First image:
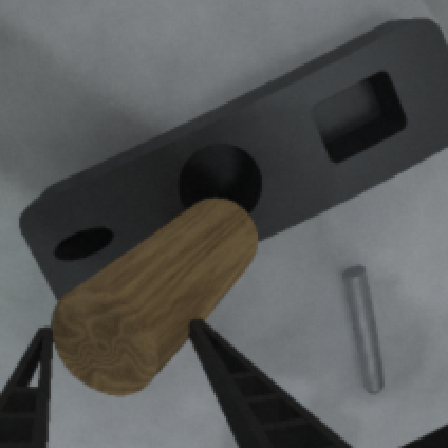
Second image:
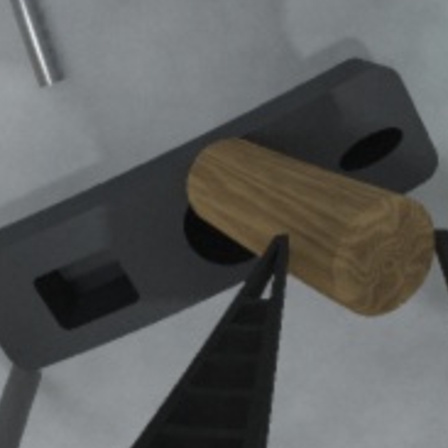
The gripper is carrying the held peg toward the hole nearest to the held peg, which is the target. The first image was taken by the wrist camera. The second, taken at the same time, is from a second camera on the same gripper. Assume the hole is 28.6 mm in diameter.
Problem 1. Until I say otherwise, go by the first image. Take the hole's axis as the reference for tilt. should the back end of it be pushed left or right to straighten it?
right
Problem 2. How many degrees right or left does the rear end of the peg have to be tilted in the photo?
20.8° right.
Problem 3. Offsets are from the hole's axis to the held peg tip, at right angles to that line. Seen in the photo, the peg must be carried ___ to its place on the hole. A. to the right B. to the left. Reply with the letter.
A
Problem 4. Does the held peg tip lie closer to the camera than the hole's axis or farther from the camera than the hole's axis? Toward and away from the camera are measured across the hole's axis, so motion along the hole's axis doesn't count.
farther
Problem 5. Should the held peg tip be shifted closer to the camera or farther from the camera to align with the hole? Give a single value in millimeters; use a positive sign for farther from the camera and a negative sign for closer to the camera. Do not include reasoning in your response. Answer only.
-16.4
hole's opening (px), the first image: (220, 185)
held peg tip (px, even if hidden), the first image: (220, 236)
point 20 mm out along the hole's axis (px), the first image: (222, 202)
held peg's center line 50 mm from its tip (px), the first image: (154, 297)
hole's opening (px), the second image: (228, 225)
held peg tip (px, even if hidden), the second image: (226, 180)
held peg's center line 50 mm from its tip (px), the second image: (317, 226)
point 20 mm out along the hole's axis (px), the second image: (234, 248)
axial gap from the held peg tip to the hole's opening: 4.4 mm
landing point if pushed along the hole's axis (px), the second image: (225, 177)
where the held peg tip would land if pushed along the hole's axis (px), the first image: (219, 231)
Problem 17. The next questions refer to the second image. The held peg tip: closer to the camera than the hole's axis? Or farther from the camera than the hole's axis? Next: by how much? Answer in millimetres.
closer, 16.1 mm
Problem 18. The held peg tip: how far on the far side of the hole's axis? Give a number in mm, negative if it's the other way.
-16.1
